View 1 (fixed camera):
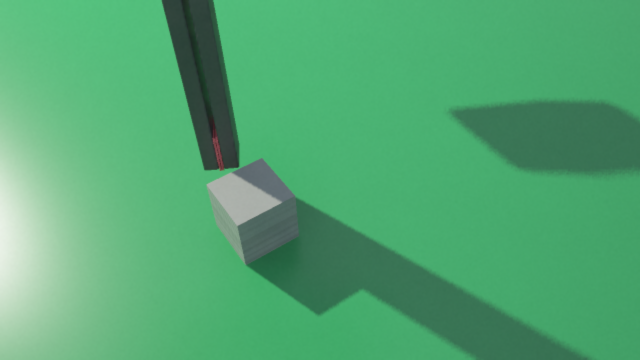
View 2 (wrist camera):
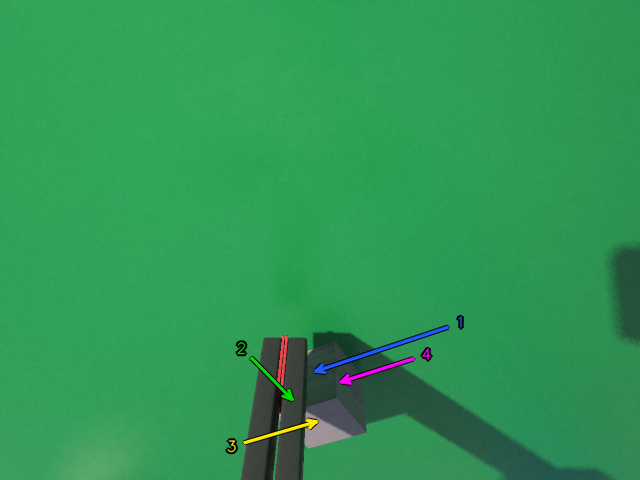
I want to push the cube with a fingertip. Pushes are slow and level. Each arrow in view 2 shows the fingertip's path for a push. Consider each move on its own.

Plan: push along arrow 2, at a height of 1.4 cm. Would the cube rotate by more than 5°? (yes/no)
yes

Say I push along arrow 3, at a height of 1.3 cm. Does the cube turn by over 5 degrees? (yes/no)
yes
